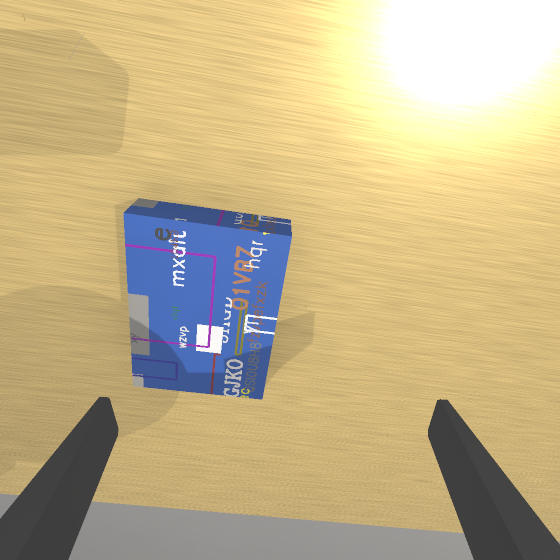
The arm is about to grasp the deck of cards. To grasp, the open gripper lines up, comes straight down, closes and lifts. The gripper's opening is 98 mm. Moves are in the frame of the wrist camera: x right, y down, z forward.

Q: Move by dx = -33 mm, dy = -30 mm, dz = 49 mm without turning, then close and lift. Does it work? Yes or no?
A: Yes
